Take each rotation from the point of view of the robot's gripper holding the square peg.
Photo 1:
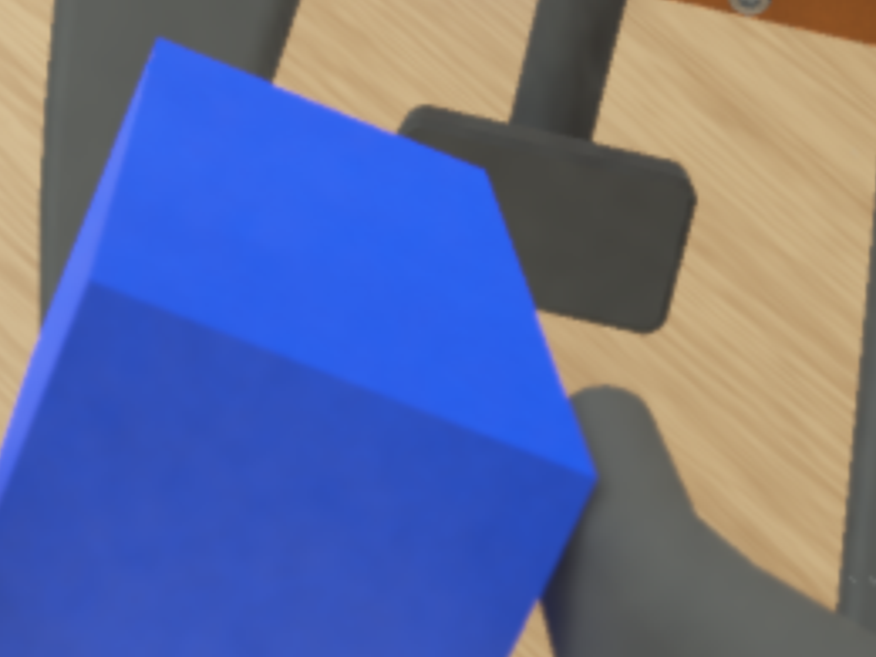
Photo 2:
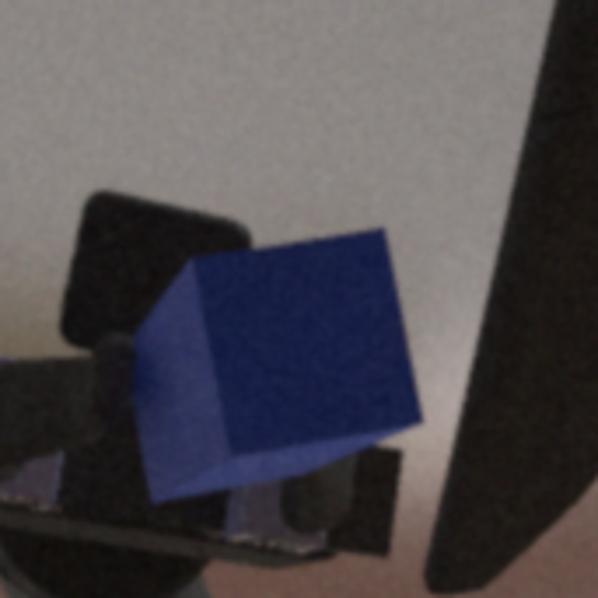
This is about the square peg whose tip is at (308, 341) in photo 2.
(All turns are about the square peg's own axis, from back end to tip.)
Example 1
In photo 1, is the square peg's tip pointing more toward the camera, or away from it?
away
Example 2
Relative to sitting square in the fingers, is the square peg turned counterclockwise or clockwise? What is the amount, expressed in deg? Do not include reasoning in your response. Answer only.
clockwise, 20°
